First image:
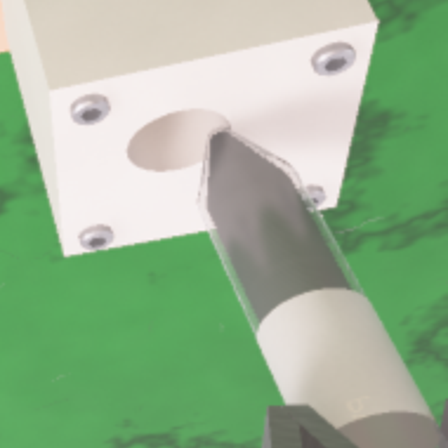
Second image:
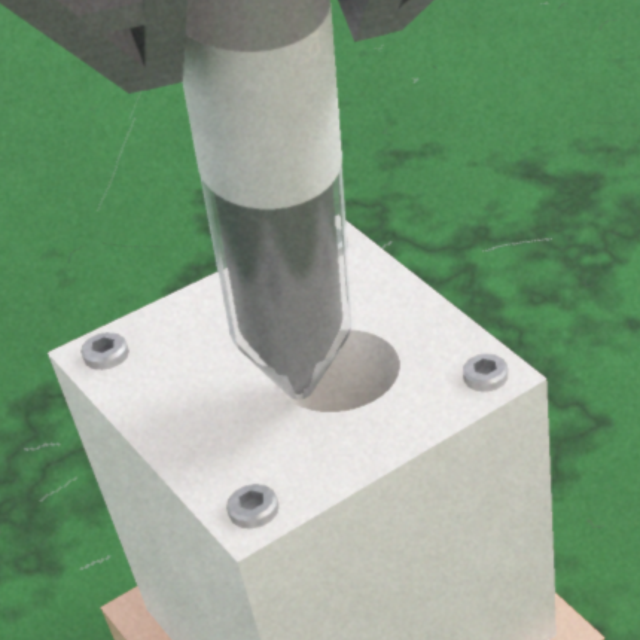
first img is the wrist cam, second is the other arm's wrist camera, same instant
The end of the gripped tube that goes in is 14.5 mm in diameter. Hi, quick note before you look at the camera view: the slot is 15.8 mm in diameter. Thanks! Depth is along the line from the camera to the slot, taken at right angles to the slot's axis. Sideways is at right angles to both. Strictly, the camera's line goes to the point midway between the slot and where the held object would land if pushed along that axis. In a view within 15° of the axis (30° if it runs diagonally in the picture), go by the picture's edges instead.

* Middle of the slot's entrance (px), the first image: [178, 141]
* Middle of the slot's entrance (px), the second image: [338, 369]
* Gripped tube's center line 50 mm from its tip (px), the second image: [259, 72]
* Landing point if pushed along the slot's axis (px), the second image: [299, 391]
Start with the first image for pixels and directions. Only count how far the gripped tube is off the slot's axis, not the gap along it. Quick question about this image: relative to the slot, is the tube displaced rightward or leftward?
It's displaced rightward.
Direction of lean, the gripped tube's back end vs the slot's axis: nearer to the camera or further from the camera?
Nearer
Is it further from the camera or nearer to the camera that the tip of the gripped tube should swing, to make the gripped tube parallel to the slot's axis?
Nearer
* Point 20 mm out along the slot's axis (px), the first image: [215, 246]
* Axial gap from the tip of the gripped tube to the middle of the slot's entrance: 0.5 mm
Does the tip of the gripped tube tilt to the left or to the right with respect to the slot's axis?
Left
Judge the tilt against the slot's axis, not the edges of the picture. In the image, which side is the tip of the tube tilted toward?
Left
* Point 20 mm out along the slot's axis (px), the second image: [315, 244]
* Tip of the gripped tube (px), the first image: [218, 135]
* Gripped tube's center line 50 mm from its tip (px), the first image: [348, 393]
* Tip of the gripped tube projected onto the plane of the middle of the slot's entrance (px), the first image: [218, 133]
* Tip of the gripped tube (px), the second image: [299, 388]
